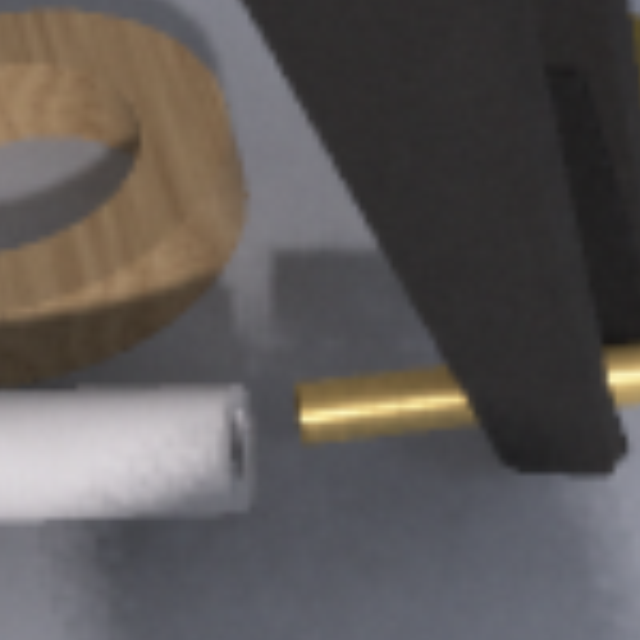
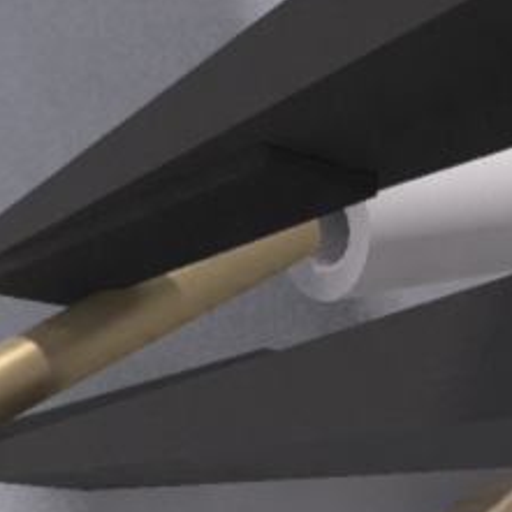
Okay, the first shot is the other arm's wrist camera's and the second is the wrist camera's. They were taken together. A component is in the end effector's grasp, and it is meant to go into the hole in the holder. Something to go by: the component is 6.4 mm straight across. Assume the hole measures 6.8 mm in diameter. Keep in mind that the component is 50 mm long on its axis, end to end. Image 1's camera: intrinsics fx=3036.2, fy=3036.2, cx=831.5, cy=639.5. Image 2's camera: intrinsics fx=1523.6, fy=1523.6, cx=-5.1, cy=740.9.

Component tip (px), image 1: [298, 414]
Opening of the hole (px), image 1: [240, 447]
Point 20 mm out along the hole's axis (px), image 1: [432, 440]
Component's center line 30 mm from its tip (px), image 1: [588, 379]
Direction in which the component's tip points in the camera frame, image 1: [-0.96, 0.14, -0.25]
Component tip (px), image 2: [298, 223]
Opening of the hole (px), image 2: [322, 232]
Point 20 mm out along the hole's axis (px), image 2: [161, 254]
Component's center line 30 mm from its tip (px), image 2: [42, 362]
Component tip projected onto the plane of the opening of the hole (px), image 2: [353, 216]
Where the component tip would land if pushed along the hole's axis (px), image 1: [230, 416]
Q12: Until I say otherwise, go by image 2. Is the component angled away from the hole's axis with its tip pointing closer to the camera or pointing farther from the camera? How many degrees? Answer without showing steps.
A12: Closer, 6°
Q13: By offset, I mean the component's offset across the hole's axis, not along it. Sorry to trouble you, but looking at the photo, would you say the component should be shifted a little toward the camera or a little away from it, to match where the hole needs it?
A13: away
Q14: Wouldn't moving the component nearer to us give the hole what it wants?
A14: No
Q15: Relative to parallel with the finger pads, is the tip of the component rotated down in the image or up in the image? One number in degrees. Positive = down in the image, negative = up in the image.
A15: -29
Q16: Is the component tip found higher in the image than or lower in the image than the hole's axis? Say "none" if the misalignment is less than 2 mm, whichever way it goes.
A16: none
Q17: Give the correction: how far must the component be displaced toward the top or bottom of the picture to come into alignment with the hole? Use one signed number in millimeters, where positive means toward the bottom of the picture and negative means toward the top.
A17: +1 mm
